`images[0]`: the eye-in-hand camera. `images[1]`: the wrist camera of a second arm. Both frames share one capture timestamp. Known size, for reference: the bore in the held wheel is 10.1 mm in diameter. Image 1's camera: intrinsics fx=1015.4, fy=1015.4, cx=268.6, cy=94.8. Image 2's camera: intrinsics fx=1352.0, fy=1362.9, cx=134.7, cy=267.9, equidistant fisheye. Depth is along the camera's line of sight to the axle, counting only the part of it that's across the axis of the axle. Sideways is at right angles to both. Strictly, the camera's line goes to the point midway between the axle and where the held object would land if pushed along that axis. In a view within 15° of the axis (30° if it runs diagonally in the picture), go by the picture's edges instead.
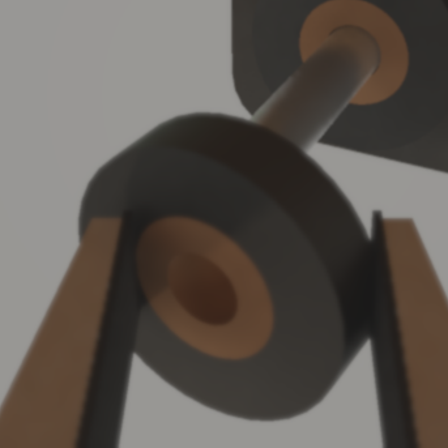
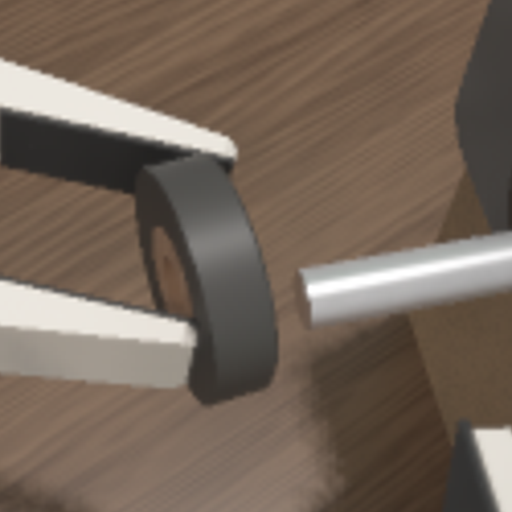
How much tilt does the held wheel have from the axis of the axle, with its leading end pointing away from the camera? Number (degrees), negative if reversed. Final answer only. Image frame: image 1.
-3.7
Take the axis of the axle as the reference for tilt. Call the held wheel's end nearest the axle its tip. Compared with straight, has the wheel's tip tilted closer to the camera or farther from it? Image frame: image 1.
Closer to the camera.
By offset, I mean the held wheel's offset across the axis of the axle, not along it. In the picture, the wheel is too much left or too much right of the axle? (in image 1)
Too much right
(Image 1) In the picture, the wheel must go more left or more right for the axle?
More left
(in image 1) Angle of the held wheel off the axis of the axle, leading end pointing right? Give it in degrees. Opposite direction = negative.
5.4
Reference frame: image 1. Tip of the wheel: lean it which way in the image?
Left
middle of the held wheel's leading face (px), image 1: (247, 245)
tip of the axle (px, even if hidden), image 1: (238, 181)
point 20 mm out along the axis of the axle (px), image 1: (165, 264)
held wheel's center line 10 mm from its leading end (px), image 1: (202, 289)
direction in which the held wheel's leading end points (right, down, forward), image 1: [0.52, -0.41, 0.76]
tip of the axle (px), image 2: (302, 300)
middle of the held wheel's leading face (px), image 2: (234, 271)
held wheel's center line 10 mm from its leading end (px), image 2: (174, 288)
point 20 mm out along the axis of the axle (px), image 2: (179, 322)
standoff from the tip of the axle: 9.9 mm
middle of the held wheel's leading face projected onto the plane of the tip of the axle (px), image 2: (294, 260)
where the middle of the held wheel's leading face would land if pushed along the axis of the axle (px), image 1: (278, 205)
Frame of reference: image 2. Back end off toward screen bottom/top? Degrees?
Toward screen bottom, 5.7°
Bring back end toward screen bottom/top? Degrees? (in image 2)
Toward screen top, 5.7°
